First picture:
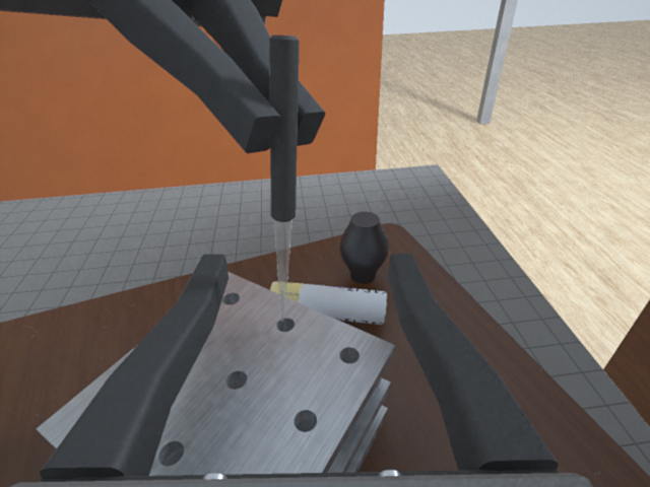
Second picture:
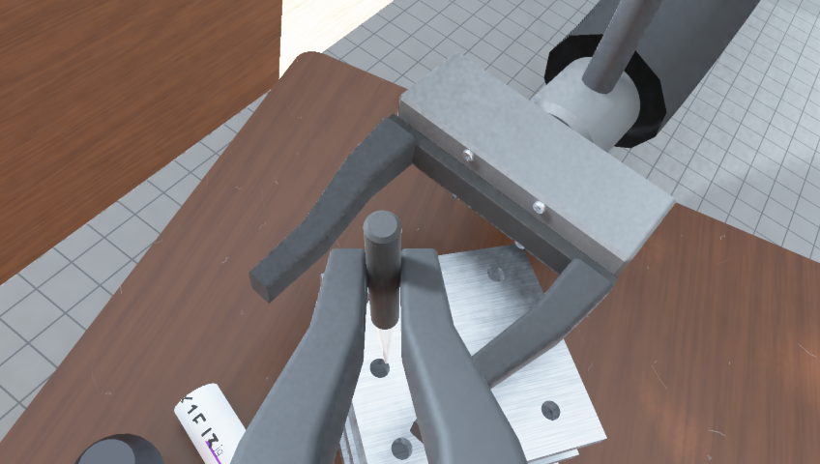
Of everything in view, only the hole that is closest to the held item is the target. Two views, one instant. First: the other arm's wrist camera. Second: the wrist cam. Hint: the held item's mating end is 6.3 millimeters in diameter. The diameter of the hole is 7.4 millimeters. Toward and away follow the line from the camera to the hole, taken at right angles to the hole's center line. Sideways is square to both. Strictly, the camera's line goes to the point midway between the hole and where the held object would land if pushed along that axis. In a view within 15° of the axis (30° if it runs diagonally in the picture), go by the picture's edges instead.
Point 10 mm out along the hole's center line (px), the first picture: [283, 307]
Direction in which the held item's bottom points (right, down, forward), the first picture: [-0.05, 0.89, 0.45]
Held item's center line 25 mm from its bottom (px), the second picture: [385, 338]
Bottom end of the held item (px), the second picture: [386, 362]
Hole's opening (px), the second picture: [379, 368]
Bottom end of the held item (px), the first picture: [282, 320]

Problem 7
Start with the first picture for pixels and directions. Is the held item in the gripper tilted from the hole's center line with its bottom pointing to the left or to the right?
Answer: Left
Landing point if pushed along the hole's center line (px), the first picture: [283, 328]

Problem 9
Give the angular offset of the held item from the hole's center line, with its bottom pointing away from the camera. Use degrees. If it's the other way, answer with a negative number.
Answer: -9.3

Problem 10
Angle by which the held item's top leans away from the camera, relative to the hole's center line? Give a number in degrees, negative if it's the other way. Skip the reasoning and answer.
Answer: 9.3
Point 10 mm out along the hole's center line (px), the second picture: [384, 357]
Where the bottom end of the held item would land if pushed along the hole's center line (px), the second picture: [384, 366]
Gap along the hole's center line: 0.43 cm

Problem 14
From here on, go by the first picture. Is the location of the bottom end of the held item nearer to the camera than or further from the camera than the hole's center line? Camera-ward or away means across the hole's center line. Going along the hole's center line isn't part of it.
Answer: Nearer

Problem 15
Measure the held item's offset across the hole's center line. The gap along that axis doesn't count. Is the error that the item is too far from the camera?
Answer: No
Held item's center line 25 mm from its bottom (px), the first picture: [283, 265]
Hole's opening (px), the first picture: [285, 324]
